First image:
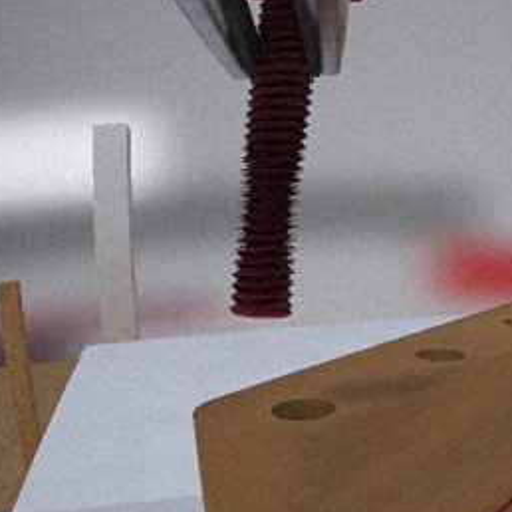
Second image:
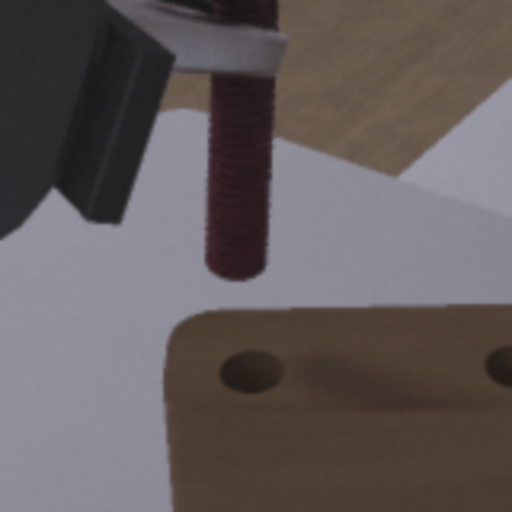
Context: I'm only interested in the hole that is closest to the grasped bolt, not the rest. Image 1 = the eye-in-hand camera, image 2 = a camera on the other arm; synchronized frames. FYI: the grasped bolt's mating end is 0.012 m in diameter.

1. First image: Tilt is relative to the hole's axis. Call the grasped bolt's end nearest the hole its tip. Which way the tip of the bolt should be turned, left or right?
It should be turned to the right.

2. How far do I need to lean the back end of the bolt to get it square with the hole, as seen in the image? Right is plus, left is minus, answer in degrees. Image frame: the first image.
-6°

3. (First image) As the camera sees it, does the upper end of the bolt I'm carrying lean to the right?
Yes

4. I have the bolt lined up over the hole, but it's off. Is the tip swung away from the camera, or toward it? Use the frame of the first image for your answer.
Toward the camera.

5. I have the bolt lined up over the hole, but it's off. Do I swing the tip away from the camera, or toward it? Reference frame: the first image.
Away from the camera.

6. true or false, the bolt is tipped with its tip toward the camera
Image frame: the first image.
true

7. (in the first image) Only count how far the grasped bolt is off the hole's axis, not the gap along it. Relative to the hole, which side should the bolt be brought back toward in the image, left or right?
Right

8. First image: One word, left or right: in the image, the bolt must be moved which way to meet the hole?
right

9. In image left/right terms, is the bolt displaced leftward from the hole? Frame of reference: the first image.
Yes

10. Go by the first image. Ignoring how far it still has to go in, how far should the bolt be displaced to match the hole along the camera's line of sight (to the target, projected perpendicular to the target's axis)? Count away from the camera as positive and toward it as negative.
-4 mm

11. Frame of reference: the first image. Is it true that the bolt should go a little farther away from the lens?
No
